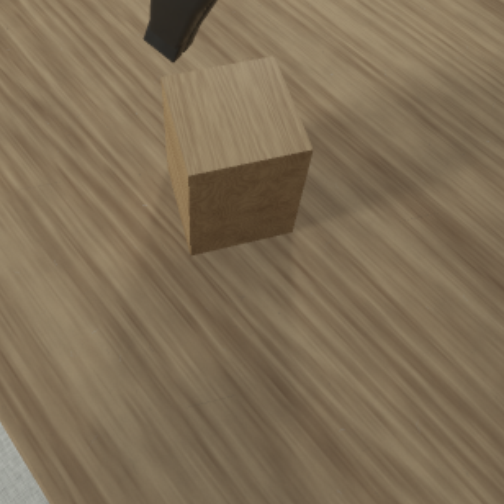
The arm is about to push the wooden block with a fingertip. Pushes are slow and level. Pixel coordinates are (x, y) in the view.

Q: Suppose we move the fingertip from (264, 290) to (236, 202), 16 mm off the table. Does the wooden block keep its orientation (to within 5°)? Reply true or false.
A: true
